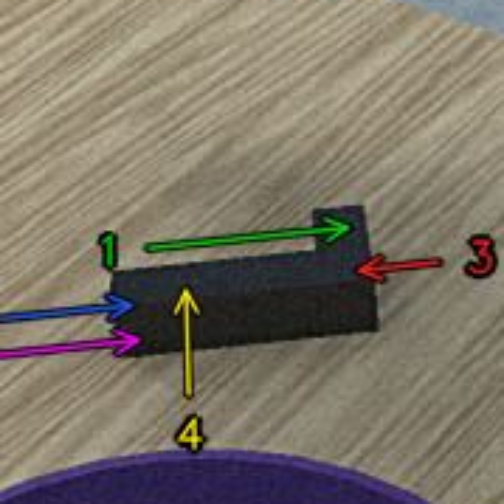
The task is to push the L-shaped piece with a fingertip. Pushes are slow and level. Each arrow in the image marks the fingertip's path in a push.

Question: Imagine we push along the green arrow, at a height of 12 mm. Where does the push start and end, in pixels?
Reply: From (148, 248) to (347, 227)

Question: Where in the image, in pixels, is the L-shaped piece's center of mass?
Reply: (266, 291)

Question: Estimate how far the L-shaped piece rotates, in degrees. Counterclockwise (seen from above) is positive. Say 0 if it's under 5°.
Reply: -15
